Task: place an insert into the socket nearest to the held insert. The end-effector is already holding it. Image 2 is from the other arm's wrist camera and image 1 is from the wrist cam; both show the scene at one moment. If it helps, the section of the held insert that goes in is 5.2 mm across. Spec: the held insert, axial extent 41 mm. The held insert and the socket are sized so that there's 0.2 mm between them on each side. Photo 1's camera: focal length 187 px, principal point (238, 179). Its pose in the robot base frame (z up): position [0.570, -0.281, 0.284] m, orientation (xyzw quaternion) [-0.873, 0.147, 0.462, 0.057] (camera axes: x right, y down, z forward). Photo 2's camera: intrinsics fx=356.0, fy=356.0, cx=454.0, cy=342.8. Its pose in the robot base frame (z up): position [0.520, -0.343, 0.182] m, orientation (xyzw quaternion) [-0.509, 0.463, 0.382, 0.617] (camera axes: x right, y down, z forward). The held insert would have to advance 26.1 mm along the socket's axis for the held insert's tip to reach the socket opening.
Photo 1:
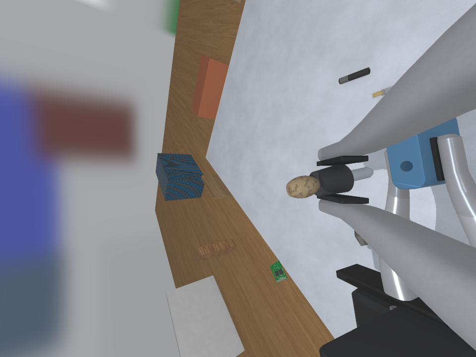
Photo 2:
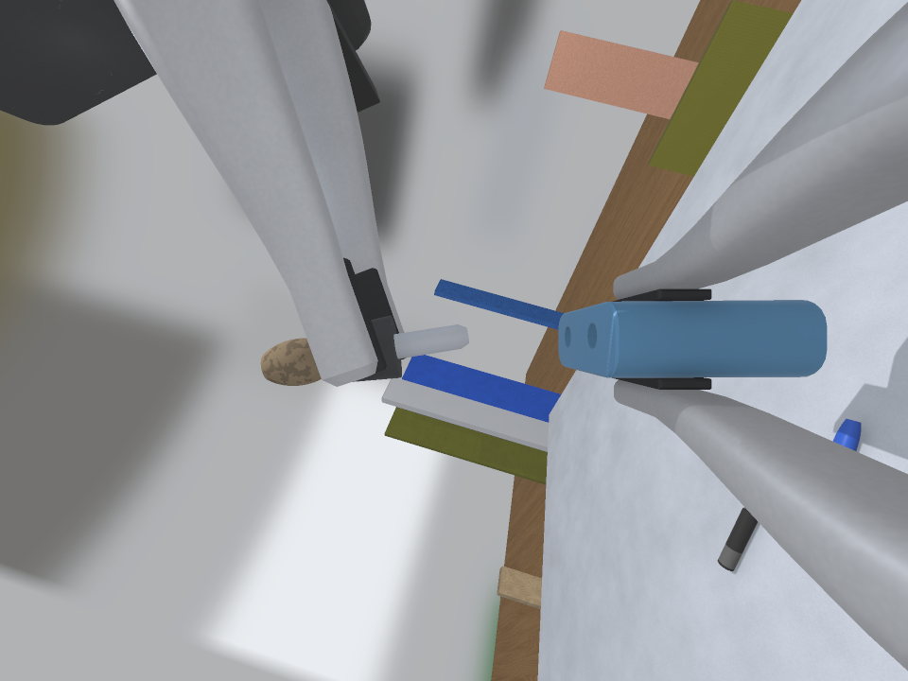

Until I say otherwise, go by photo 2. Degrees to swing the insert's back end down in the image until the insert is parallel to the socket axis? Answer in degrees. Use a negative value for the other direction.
-8.6

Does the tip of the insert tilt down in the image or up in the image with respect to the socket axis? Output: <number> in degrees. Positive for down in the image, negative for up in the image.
-8.6

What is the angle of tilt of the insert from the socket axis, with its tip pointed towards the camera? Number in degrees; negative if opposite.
-5.3

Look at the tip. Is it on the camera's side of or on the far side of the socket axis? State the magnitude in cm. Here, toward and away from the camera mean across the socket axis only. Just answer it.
0.1 cm to the camera's side
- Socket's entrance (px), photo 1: (406, 166)
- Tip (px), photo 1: (370, 171)
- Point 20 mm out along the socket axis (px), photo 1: (378, 169)
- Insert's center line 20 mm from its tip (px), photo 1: (332, 180)
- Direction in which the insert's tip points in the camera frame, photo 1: [0.96, -0.20, 0.17]
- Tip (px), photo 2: (467, 335)
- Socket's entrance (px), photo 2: (592, 336)
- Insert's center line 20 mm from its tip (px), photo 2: (372, 350)
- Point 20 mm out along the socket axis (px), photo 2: (496, 336)
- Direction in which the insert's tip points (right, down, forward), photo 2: [0.99, -0.16, 0.06]
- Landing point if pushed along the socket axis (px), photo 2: (593, 334)
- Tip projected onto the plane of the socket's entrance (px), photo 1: (407, 167)
